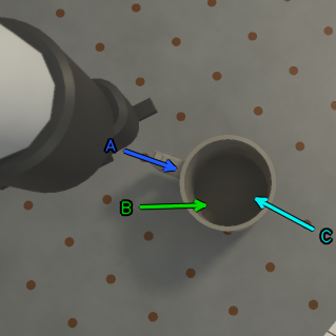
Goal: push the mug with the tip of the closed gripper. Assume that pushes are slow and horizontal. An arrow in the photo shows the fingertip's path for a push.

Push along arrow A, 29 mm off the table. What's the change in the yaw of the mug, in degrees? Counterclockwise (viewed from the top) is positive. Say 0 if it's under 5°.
0
